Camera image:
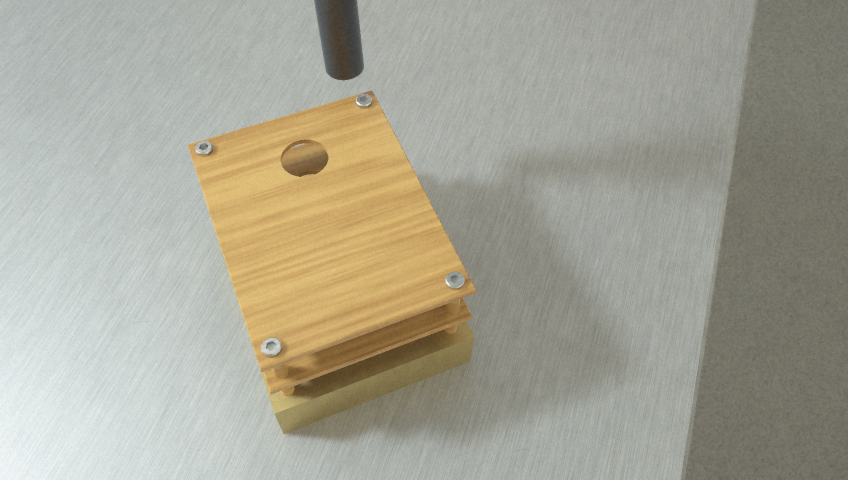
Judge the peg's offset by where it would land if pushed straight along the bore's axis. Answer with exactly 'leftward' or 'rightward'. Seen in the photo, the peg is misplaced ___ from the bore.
rightward

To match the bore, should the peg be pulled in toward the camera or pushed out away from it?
Pulled in

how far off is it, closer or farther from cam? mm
farther, 36 mm

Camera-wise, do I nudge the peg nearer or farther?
nearer
